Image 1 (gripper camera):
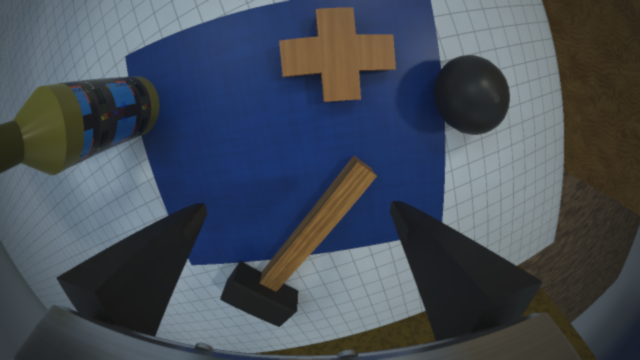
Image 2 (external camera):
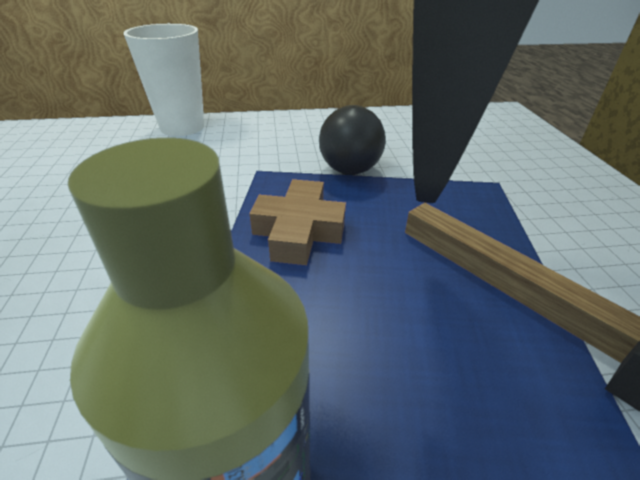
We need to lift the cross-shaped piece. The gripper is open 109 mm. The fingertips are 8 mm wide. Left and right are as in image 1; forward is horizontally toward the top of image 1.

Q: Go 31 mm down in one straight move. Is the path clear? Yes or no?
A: Yes
